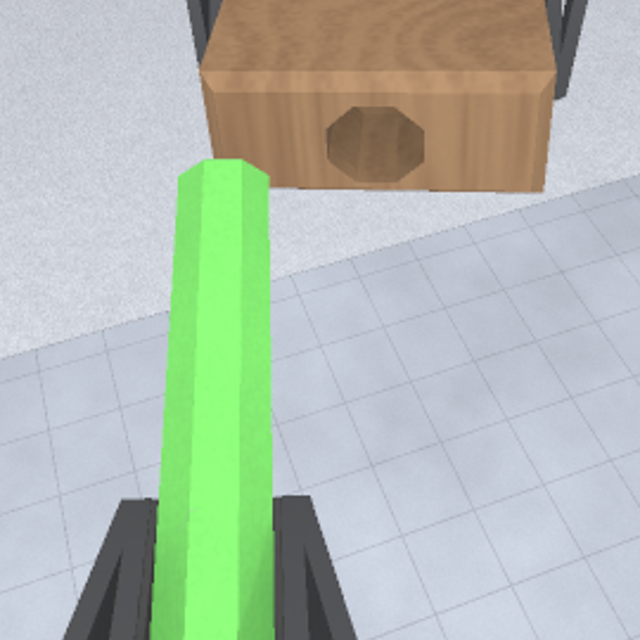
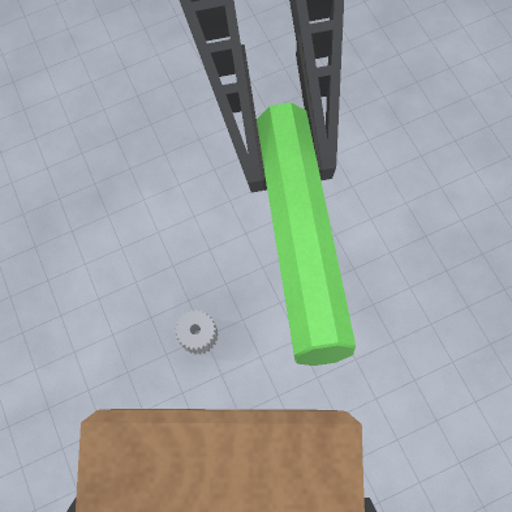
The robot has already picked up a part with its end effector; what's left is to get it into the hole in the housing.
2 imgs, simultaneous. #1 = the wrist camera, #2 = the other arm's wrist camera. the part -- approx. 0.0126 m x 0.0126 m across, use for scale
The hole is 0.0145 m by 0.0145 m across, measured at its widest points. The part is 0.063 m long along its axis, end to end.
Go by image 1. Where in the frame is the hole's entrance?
(375, 145)
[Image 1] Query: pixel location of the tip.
(224, 183)
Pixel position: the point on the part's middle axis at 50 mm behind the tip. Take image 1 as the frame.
(215, 555)
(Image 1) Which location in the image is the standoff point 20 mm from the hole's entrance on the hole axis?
(367, 239)
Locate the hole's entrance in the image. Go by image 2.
(223, 409)
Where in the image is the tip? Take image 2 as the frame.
(325, 356)
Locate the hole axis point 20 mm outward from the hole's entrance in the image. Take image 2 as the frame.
(225, 313)
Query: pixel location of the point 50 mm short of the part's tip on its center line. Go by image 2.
(289, 161)
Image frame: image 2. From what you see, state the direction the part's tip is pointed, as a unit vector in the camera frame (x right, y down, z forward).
[0.12, 0.91, -0.40]
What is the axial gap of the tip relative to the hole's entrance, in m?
0.0110 m
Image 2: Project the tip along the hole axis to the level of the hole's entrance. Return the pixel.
(326, 410)
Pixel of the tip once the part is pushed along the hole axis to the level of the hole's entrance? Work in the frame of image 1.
(236, 136)
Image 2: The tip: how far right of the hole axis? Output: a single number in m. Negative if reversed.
+0.0208
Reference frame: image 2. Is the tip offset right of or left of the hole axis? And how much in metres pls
Right, 0.0208 m
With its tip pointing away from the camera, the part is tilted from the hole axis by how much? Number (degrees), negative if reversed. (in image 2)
-13
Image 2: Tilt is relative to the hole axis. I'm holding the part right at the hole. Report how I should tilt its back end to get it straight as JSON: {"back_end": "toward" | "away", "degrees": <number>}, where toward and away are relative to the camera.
{"back_end": "toward", "degrees": 13}
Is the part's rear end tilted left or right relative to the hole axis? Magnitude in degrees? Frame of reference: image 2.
Left, 8°
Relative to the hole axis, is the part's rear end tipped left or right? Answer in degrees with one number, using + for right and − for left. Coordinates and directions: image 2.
-8
